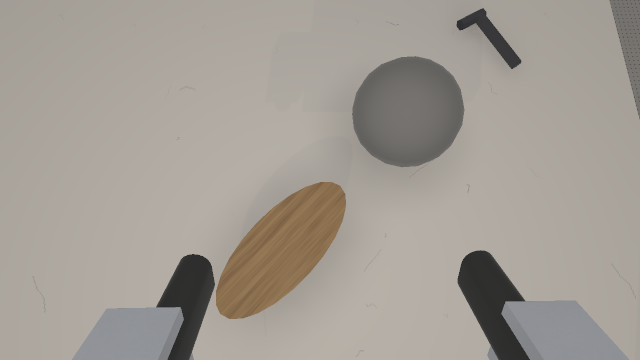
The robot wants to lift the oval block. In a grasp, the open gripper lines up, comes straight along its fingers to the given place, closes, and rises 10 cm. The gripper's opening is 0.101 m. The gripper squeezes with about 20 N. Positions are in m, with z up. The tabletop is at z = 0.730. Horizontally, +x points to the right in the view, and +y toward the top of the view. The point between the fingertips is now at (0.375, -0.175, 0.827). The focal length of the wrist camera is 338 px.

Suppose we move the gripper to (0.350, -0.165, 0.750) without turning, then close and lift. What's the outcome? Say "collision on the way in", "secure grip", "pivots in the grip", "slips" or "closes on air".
secure grip

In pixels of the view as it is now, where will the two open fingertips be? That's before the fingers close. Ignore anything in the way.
(209, 252) and (367, 250)
